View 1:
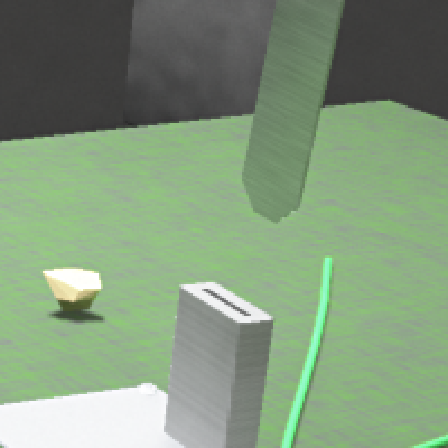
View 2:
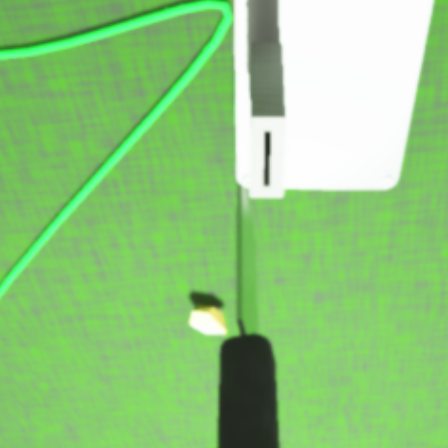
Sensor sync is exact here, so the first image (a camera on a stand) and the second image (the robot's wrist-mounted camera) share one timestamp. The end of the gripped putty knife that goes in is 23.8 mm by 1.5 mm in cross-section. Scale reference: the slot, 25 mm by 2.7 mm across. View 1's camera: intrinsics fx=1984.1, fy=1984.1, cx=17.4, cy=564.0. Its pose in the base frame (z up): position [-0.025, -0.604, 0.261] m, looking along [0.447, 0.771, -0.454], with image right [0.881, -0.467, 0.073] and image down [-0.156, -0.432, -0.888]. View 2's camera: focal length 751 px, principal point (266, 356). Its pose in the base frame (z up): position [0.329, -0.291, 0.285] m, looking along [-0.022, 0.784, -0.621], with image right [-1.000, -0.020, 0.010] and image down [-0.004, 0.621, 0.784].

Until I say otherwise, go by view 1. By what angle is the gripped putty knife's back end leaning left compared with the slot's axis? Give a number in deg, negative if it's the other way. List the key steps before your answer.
Tip at (265, 216)
50 mm back along its center line: (297, 59)
If it were straight, that would be at (287, 53)
The difference has a component of 11.4 px right
At about 3.42 px/mm, that's 11.4 / 3.42 = 3.3 mm
Its back end leans asin(3.3 / 50) = 4° that way, so its tip points left
Answer: -4

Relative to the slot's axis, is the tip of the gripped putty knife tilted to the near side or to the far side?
far side

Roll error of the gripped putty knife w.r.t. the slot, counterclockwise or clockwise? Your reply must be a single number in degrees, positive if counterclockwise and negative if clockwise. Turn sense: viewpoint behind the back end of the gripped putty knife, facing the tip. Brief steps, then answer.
Across its tip, its midline runs from (254, 211) to (275, 222)
Matched to the slot, that would run from (256, 210) to (273, 223)
So it's rolled about 12° counterclockwise
Answer: 12
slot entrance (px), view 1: (226, 302)
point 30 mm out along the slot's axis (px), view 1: (238, 209)
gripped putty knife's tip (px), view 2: (246, 200)
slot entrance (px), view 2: (267, 159)
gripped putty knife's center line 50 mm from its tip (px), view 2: (247, 295)
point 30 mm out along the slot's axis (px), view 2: (268, 214)
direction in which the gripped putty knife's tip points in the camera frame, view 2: [-0.02, -0.70, 0.72]
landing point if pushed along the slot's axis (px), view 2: (247, 149)
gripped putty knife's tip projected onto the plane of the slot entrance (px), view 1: (253, 304)

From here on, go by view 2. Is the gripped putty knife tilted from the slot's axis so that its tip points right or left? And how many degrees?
left, 1°
